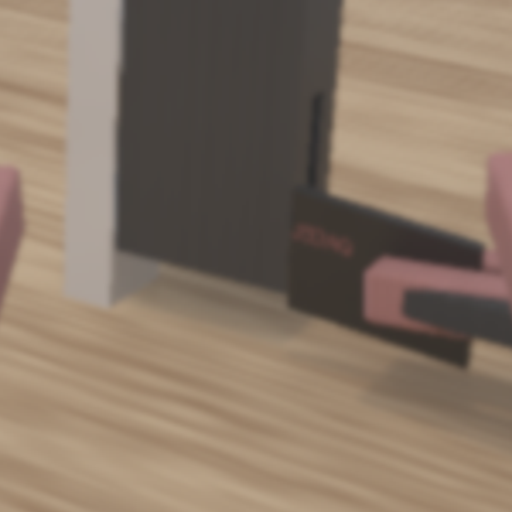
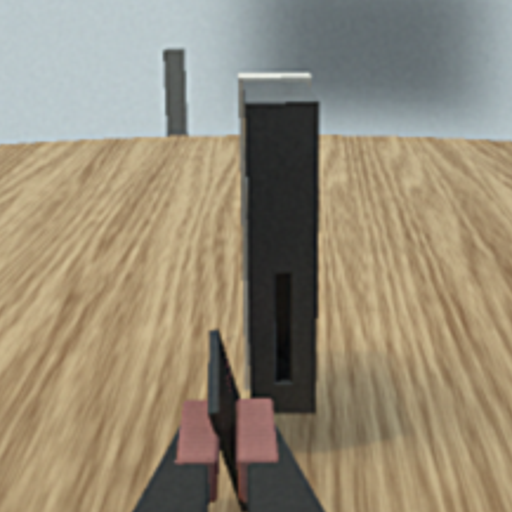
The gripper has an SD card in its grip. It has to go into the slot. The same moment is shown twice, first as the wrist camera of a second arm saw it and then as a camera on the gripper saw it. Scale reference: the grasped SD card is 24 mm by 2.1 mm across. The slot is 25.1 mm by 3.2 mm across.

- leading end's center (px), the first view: [291, 247]

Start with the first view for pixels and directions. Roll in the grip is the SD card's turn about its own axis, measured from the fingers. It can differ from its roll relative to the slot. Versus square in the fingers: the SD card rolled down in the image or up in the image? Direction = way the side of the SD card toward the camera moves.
down
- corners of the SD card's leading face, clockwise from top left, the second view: [209, 330], [218, 327], [248, 420], [238, 422]
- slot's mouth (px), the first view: [312, 168]
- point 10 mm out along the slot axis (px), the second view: [285, 348]

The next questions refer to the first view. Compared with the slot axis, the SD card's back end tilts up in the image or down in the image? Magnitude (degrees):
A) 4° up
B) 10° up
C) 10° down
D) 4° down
D

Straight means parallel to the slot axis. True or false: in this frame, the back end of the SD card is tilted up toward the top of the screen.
False

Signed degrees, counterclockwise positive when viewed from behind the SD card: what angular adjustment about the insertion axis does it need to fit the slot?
-14
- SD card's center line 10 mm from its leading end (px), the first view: [347, 265]
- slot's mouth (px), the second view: [283, 329]
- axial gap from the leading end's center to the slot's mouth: 2.5 mm
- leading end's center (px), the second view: [229, 376]
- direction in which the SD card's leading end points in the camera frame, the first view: [-0.89, -0.29, 0.36]
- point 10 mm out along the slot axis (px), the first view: [367, 180]

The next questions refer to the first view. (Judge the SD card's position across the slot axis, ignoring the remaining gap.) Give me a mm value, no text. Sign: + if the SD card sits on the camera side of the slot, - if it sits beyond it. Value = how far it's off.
7.1

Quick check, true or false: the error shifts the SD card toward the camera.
True
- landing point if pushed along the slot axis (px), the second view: [229, 371]

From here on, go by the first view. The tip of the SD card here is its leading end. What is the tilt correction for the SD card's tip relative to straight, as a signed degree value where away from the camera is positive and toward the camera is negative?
+3°

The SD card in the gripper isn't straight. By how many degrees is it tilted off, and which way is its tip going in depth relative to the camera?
3°, tip toward the camera
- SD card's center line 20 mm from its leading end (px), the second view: [230, 428]
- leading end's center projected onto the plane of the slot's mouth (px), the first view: [277, 243]

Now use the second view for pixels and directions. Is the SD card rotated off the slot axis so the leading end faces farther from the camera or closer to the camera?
closer

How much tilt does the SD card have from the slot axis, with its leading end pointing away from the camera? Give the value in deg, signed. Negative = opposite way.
-5
